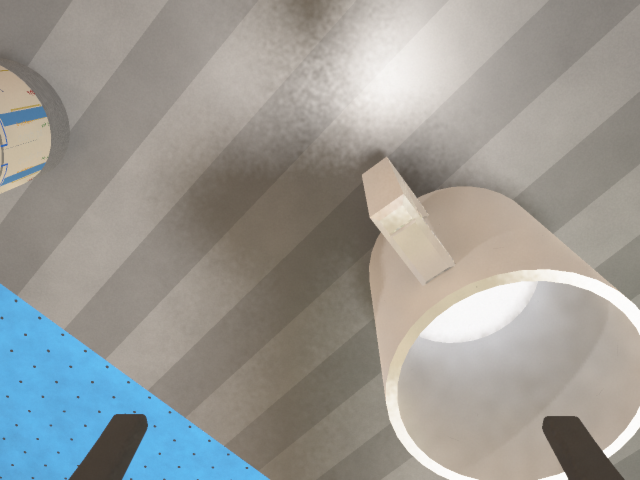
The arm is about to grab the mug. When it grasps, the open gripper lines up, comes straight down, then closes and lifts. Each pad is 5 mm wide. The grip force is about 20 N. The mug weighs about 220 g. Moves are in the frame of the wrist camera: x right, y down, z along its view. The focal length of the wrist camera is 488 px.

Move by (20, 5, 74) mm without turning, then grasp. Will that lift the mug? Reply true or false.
true

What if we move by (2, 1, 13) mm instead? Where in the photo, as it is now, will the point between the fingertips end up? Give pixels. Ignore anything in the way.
(347, 403)

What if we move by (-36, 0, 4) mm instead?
(168, 415)
